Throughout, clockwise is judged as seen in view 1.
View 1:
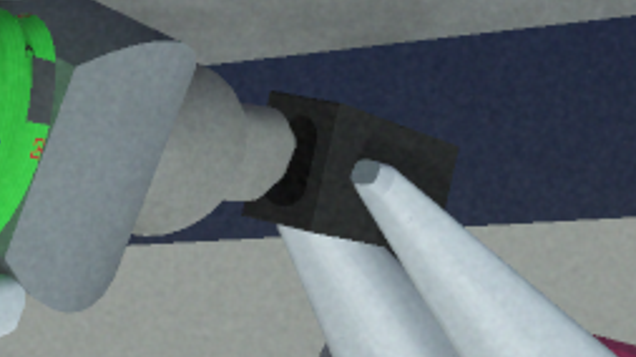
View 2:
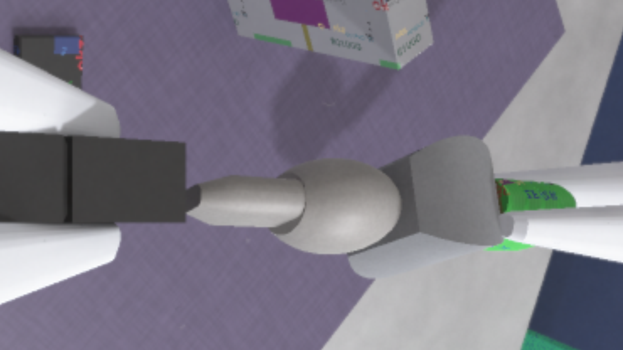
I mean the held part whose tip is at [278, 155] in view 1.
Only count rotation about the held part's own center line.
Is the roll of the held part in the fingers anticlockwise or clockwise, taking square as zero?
Clockwise
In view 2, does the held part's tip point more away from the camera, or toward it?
Toward
